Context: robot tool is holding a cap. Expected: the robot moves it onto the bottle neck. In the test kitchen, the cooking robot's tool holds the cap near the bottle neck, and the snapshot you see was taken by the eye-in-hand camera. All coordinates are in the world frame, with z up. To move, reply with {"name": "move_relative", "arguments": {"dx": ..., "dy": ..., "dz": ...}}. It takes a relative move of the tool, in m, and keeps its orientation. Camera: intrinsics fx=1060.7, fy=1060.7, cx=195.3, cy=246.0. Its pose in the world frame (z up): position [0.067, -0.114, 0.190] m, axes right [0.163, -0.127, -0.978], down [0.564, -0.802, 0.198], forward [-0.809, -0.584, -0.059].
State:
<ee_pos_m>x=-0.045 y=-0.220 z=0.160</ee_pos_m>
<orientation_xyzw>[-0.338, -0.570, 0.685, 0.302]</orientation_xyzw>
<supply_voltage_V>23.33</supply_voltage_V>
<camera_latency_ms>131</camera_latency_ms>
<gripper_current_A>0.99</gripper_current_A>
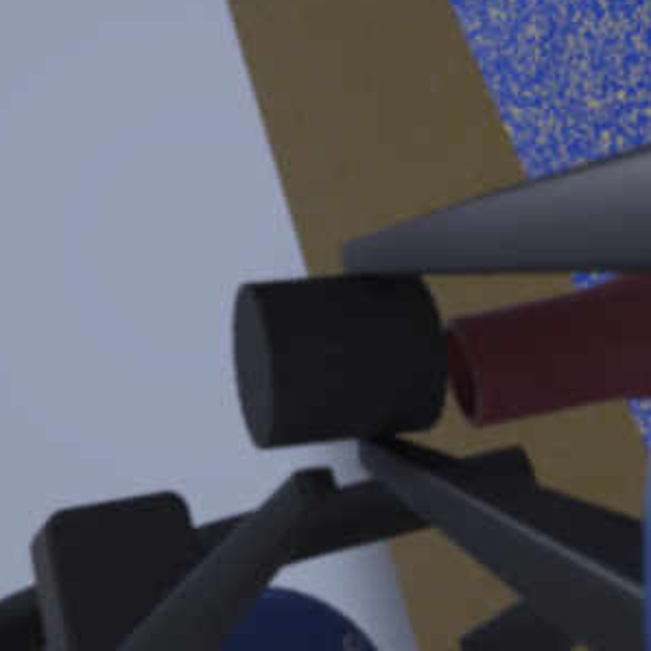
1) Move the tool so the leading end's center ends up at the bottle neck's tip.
{"name": "move_relative", "arguments": {"dx": 0.002, "dy": -0.004, "dz": -0.006}}
